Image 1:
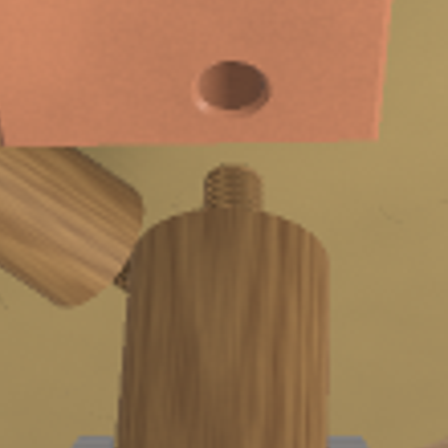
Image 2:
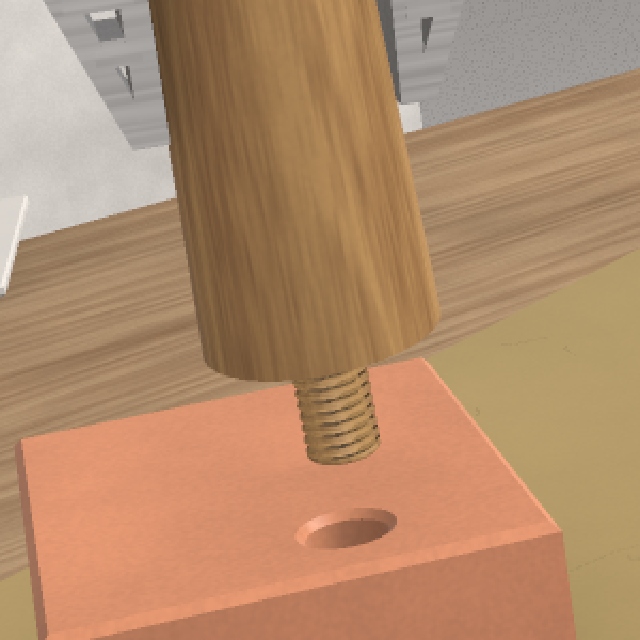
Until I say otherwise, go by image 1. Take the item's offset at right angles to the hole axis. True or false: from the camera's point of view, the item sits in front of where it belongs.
False
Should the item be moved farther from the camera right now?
No
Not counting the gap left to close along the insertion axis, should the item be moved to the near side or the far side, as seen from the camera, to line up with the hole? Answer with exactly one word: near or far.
near
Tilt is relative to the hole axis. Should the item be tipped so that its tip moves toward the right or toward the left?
Its tip should move toward the left.
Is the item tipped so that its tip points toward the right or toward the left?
Its tip points toward the right.
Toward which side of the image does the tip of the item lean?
Right
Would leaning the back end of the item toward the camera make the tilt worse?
No
